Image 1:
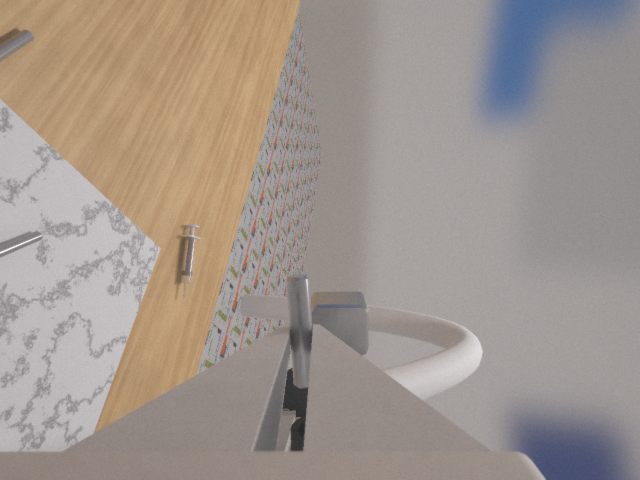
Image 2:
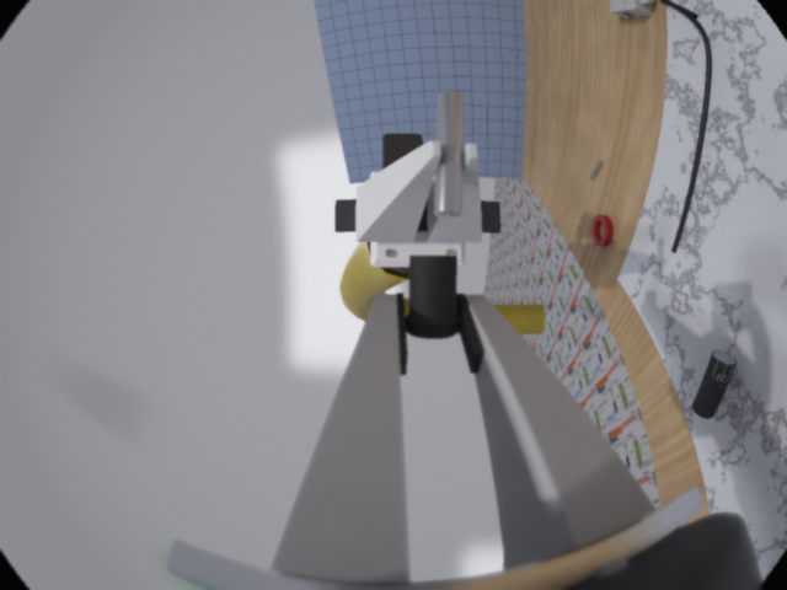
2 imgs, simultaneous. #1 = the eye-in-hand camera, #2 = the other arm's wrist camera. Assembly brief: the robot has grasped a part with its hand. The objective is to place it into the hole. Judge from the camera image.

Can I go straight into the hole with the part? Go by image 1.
No. Tilt the part's back end 3° right and 3° towards the camera, pivoting on its tip. Move the part 0.22 cm right and 0.91 cm towards the camera. Then slide it straight in.

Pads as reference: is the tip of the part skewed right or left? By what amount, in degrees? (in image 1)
Right, 4°

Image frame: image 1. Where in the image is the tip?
(304, 384)

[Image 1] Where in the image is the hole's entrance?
(312, 428)

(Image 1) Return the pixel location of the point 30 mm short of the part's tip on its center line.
(298, 301)

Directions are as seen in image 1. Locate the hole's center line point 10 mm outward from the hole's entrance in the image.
(311, 400)

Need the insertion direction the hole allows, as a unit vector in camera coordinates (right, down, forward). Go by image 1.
[0.02, 0.99, 0.14]

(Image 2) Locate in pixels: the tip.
(447, 216)

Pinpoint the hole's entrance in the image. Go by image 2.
(433, 256)

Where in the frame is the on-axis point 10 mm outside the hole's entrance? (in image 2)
(433, 223)

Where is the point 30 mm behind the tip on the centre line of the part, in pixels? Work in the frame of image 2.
(450, 119)

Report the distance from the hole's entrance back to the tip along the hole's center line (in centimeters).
1.06 cm

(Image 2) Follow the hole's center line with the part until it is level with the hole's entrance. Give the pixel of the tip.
(447, 254)

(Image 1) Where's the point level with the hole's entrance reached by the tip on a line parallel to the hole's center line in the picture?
(305, 412)

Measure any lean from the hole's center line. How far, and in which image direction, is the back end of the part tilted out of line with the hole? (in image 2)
3° to the right

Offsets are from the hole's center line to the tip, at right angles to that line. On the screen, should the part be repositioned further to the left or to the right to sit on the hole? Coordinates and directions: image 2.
It should be repositioned further to the left.

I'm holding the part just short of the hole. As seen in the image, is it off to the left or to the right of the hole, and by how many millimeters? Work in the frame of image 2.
To the right, 4.1 mm
